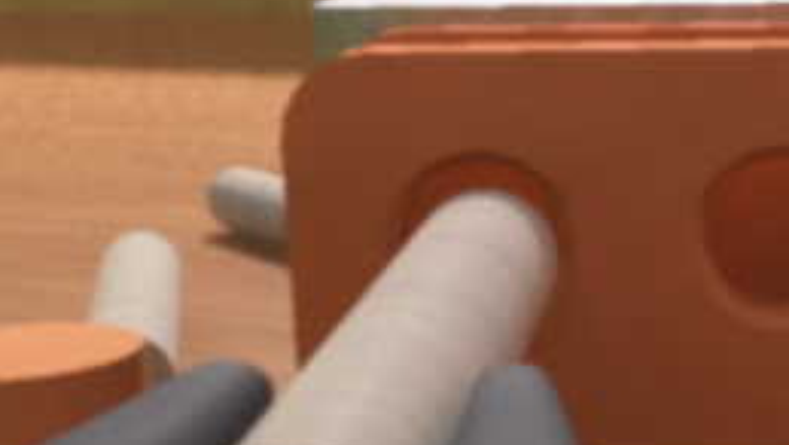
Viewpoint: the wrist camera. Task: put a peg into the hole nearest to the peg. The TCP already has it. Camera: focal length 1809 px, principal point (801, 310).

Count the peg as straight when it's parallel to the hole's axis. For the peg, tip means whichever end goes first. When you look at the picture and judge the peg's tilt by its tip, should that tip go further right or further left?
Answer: The tip should go further left.

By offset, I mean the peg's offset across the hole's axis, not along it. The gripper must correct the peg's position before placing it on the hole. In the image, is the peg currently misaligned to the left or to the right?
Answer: To the right
